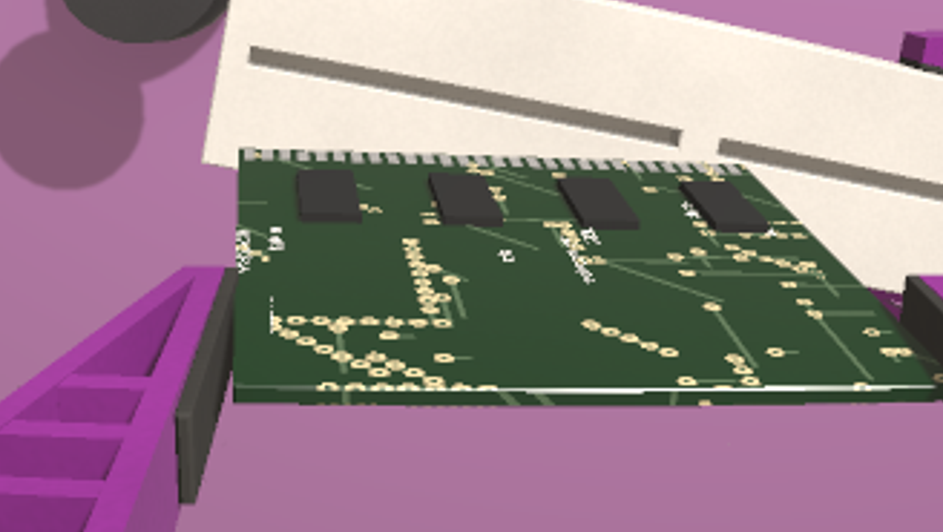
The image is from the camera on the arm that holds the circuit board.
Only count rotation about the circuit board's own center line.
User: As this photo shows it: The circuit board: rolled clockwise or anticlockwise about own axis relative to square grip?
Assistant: clockwise
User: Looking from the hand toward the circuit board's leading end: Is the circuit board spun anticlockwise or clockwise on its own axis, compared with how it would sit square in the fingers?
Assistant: clockwise
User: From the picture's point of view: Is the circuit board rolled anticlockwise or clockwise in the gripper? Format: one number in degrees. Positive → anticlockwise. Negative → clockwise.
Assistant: -3
